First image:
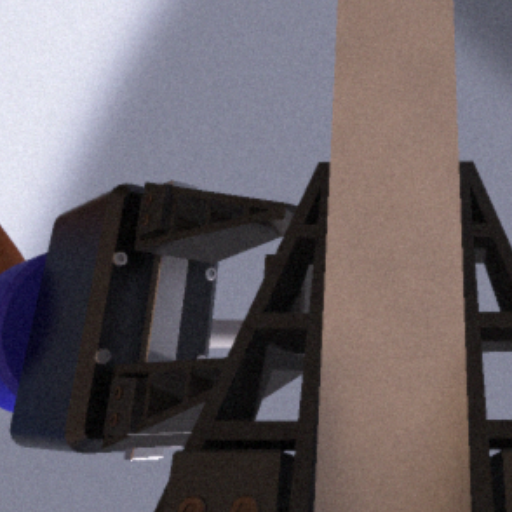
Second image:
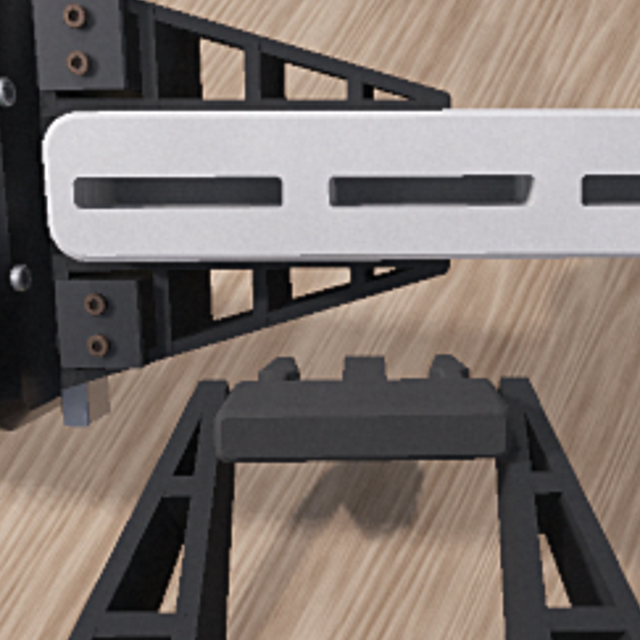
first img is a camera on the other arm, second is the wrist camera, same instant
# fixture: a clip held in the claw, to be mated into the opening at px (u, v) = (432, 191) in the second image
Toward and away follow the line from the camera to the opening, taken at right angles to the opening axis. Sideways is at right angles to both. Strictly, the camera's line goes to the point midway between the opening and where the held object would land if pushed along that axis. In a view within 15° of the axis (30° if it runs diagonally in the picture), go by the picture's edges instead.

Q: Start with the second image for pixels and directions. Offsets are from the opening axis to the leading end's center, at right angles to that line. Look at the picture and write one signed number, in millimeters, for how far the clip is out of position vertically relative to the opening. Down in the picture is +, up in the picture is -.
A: +30.8 mm
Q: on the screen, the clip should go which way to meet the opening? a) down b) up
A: b
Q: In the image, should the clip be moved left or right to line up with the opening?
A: Right
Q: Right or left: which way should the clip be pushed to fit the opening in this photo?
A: It should be pushed to the right.
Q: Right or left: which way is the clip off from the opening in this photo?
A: It's off to the left.
